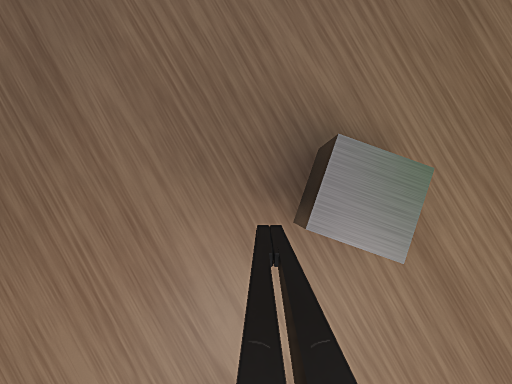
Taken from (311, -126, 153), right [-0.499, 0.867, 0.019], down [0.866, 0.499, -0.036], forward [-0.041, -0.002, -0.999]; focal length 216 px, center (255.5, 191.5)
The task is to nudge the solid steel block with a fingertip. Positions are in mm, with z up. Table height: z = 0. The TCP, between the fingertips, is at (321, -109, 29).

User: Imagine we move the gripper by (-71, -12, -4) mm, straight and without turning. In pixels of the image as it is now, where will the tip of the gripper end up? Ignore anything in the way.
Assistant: (310, 116)

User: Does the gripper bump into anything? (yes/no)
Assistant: no

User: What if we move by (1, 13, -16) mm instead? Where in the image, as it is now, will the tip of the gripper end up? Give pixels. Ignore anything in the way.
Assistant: (283, 237)

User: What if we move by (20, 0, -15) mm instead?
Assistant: (252, 254)
